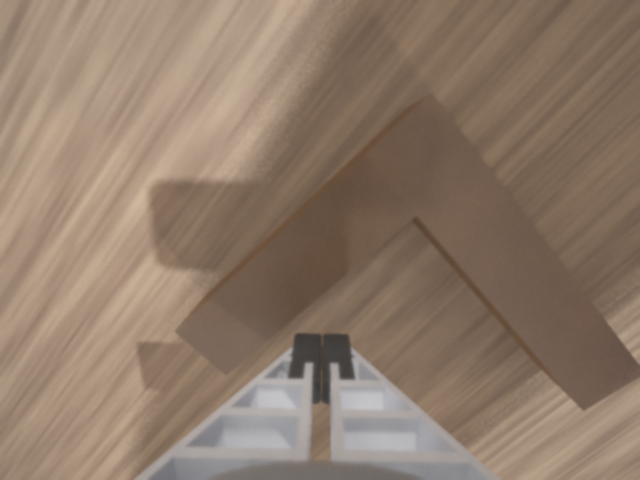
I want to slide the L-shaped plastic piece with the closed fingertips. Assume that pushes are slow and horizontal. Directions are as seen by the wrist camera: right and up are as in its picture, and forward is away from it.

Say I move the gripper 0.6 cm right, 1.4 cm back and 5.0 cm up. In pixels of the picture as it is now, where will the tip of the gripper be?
(346, 167)

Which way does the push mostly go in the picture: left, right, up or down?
up

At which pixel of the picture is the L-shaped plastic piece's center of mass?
(411, 261)

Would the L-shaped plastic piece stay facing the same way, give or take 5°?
No.

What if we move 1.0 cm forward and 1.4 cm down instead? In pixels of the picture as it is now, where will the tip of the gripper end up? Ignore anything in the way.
(321, 375)

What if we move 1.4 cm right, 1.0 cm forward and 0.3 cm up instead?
(364, 323)
